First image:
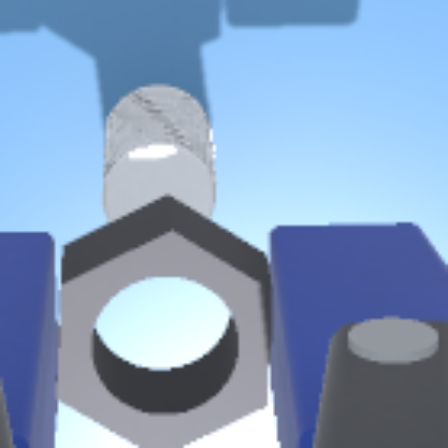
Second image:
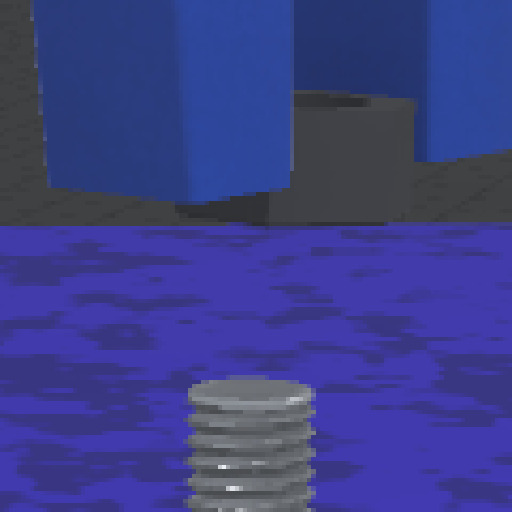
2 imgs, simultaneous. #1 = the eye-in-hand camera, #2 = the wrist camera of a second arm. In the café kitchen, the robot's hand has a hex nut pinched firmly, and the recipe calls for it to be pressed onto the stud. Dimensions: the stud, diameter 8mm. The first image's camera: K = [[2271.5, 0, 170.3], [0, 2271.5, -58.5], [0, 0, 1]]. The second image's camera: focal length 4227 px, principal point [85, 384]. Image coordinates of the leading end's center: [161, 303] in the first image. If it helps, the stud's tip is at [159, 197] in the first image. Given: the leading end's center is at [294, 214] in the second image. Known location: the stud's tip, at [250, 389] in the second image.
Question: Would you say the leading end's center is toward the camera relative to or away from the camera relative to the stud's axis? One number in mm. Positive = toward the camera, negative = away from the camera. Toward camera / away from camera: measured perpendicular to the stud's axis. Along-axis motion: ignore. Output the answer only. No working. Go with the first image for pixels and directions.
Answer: -3
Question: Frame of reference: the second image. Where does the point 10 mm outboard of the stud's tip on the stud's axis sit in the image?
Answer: [252, 225]
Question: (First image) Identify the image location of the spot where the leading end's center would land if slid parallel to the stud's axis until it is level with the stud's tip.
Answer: [160, 241]
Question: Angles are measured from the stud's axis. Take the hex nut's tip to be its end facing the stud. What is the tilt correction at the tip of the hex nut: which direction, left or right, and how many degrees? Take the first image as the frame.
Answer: Right, 2°
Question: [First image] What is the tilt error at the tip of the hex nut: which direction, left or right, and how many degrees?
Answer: Left, 2°
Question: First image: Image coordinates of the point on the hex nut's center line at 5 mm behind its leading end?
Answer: [164, 334]
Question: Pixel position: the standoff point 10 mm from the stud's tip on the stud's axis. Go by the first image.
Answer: [159, 250]
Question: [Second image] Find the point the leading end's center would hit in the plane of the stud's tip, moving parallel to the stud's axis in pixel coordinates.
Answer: [292, 395]
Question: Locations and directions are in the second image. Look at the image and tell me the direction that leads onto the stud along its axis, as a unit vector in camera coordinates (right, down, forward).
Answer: [0.00, 0.98, 0.19]
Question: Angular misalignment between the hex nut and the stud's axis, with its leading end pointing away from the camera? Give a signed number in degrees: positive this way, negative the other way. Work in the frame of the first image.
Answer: 0
